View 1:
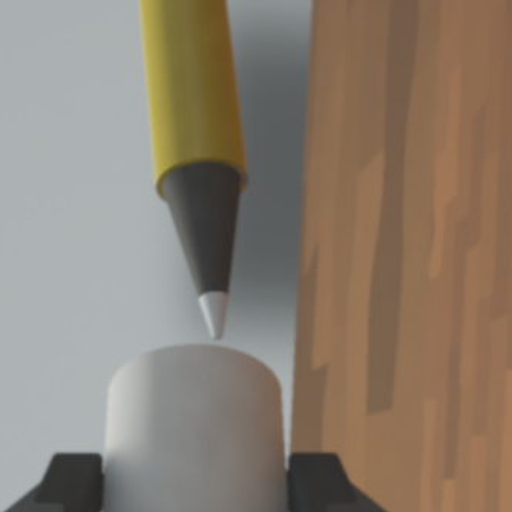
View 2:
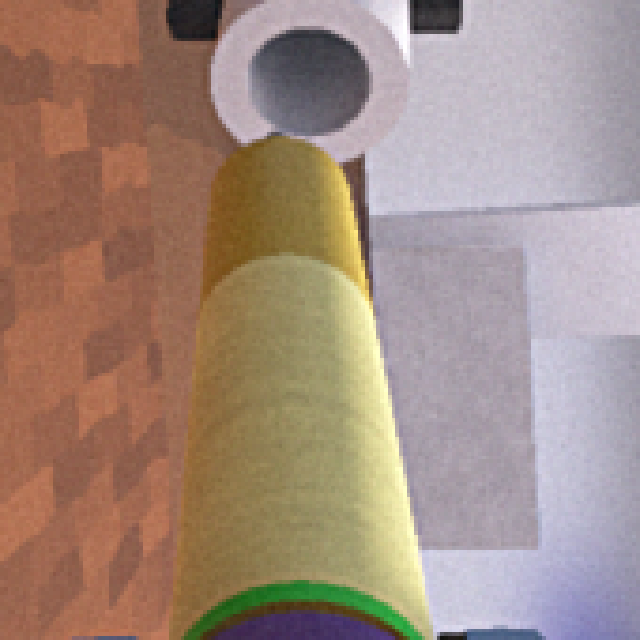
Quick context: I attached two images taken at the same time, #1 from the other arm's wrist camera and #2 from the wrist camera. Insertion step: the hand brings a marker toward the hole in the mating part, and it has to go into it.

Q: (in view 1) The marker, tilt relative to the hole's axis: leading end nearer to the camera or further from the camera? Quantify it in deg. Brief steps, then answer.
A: Leading end at x=218, y=337
50 mm back along its center line: x=186, y=37
If it were straight, that would be at x=214, y=100
The difference has a component of 70.8 px nearer to the camera
At about 5.42 px/mm, that's 70.8 / 5.42 = 13.1 mm
Its back end leans asin(13.1 / 50) = 15° that way, so its leading end points further from the camera
=> Further, 15 degrees
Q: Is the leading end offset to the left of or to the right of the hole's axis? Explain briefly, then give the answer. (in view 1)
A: Leading end at x=218, y=337, hole at x=195, y=397
Gap along the axis ≈ 10.5 mm
Pushed straight in, it lands at x=218, y=400
Its miss has a component of 23.5 px to the right
Scale that way ≈ 7.53 px/mm
Offset = 23.5 / 7.53 = 3.1 mm
=> Right
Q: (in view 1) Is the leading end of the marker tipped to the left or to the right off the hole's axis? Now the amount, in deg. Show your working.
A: Leading end at x=218, y=337
50 mm back along its center line: x=186, y=37
If it were straight, that would be at x=214, y=100
The difference has a component of 27.0 px to the left
At about 6.28 px/mm, that's 27.0 / 6.28 = 4.3 mm
Its back end leans asin(4.3 / 50) = 5° that way, so its leading end points to the right
=> Right, 5 degrees
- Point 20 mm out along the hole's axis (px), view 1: x=195, y=283
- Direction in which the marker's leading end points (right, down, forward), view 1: [0.09, 0.96, -0.28]
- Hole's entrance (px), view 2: x=308, y=83
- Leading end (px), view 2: x=275, y=135
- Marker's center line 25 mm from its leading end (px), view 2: x=279, y=206
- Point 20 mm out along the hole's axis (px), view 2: x=299, y=176
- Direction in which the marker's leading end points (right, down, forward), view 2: [0.08, -0.35, 0.93]
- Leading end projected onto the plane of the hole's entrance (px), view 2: x=281, y=88
